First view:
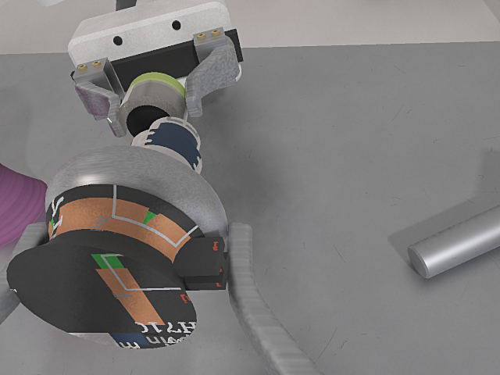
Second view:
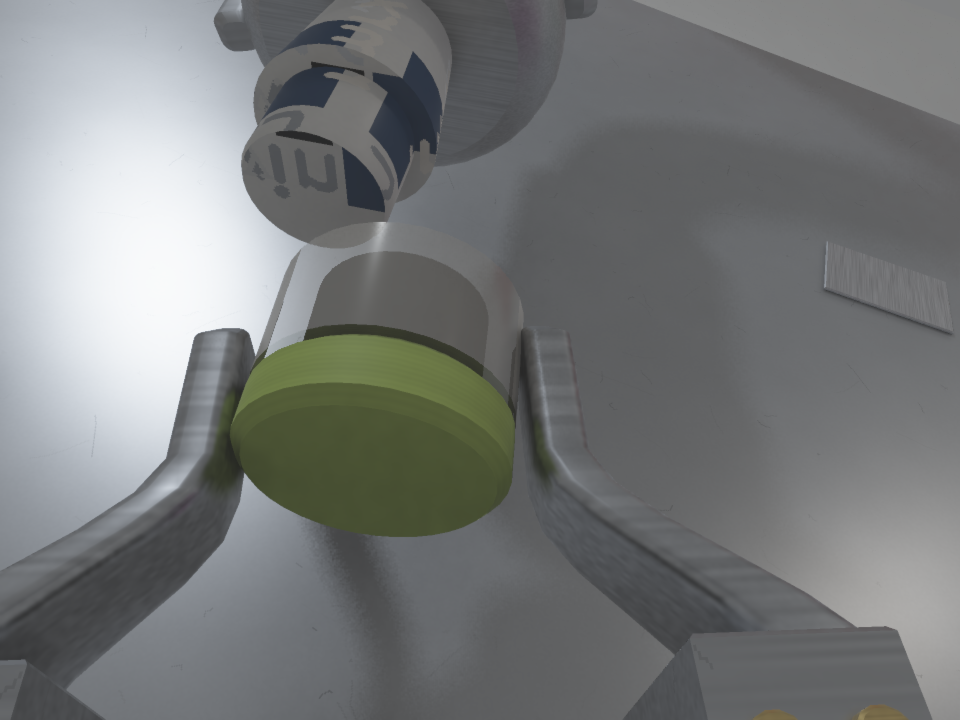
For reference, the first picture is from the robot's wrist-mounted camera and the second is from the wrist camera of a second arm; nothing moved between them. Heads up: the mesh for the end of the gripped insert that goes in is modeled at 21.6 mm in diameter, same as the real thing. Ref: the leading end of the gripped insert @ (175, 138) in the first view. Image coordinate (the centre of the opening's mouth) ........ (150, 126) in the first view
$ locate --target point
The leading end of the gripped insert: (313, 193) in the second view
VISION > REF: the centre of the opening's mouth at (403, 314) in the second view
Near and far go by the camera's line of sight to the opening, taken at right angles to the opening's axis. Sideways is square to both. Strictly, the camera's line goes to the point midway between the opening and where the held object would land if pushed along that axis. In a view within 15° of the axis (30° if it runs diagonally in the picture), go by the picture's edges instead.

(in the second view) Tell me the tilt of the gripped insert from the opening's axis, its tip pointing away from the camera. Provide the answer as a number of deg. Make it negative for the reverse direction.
+3
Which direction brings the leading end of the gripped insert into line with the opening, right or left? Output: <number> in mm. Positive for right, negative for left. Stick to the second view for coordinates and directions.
+15.5
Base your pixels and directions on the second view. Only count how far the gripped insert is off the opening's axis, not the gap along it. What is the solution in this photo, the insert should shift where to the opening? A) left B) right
B
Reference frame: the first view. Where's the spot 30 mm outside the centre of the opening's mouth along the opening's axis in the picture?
(136, 168)
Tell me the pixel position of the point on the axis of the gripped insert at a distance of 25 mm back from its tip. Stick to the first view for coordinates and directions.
(158, 177)
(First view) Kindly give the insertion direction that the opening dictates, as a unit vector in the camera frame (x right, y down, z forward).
[0.00, -0.67, 0.74]
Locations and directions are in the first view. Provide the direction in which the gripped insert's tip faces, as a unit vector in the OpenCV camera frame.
[0.11, -0.67, 0.74]
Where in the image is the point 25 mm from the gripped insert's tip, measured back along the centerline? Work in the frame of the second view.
(365, 92)
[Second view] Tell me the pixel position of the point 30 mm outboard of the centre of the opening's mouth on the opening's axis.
(433, 168)
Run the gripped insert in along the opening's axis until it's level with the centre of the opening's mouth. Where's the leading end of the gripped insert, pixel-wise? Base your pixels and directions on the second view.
(281, 285)
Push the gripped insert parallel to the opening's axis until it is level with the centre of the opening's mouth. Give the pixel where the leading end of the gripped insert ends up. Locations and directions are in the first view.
(180, 114)
